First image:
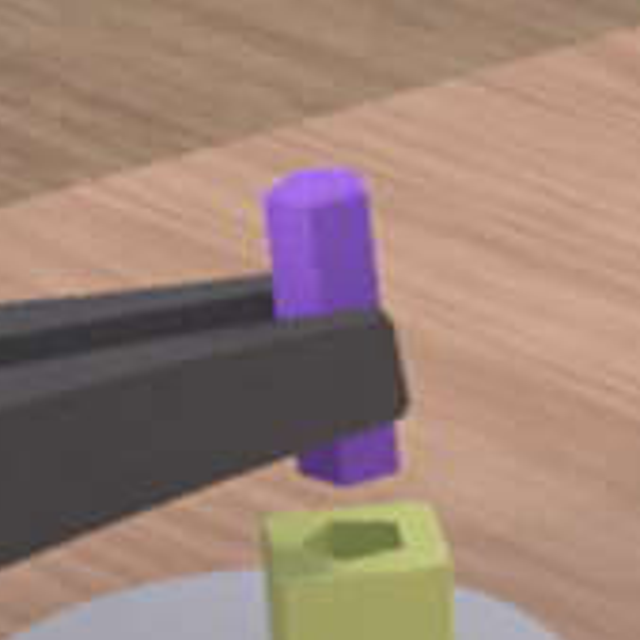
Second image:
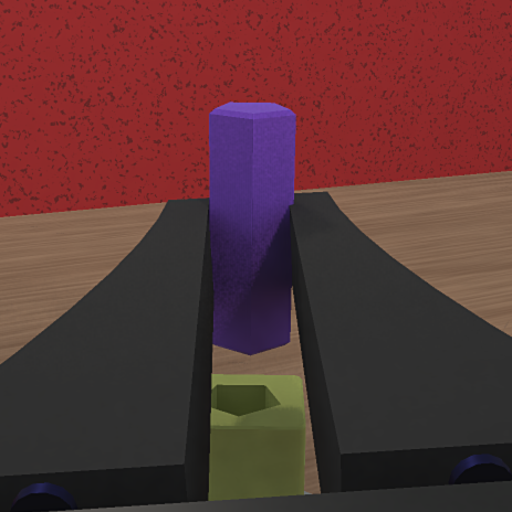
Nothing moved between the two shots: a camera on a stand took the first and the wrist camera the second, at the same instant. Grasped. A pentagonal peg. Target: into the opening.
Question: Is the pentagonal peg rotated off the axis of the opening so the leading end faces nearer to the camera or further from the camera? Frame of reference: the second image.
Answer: Further
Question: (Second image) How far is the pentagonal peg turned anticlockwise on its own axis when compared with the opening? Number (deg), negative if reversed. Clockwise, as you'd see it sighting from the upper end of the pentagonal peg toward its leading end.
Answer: +2
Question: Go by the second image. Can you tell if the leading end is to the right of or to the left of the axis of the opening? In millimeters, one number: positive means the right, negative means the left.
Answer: +1.5
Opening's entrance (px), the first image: (355, 539)
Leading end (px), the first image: (352, 469)
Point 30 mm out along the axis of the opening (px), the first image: (342, 327)
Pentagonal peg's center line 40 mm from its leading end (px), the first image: (317, 182)
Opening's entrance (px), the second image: (240, 398)
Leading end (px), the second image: (249, 340)
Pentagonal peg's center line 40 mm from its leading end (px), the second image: (252, 107)
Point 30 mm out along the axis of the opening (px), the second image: (241, 229)
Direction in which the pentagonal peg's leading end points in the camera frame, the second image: [-0.02, 0.96, 0.28]
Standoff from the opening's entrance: 10.6 mm
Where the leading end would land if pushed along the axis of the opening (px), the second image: (249, 398)
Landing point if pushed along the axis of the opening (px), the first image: (356, 543)
